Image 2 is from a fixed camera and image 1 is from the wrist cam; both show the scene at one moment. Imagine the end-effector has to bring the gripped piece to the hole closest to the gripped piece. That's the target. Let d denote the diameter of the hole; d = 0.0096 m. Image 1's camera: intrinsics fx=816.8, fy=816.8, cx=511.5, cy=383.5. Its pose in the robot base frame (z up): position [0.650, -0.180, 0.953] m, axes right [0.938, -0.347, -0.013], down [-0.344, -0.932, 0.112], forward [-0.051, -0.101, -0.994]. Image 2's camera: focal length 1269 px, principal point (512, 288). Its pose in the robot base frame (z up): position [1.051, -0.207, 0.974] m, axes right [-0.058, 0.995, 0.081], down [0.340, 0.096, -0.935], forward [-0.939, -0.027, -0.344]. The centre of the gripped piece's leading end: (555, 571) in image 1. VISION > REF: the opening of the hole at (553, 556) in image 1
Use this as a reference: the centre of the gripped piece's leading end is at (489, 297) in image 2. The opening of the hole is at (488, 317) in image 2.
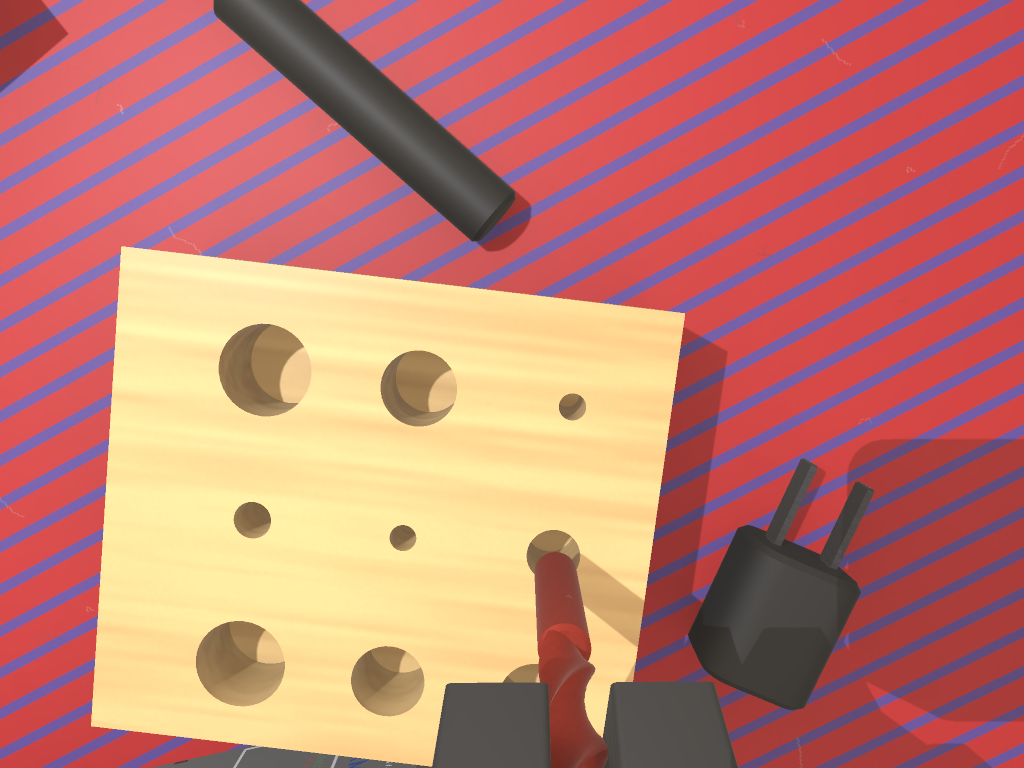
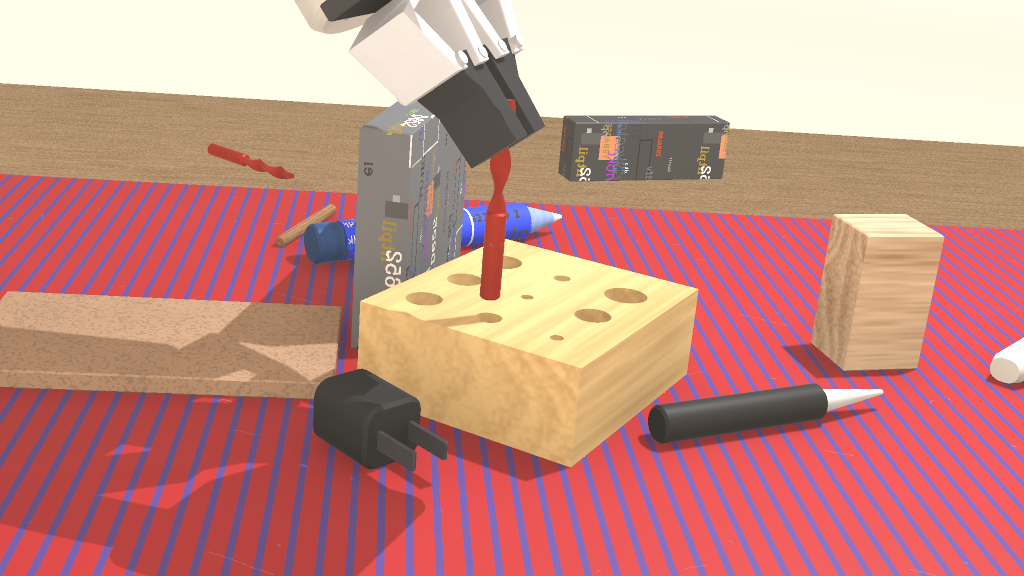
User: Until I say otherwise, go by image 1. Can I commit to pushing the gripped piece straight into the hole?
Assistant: Yes. It's lined up and straight, so push it straight in.
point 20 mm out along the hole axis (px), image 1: (558, 597)
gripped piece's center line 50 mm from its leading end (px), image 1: (573, 726)
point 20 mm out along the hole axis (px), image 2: (492, 263)
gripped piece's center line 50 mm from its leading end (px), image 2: (500, 157)
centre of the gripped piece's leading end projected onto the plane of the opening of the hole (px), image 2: (488, 317)
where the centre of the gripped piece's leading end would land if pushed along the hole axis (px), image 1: (553, 556)
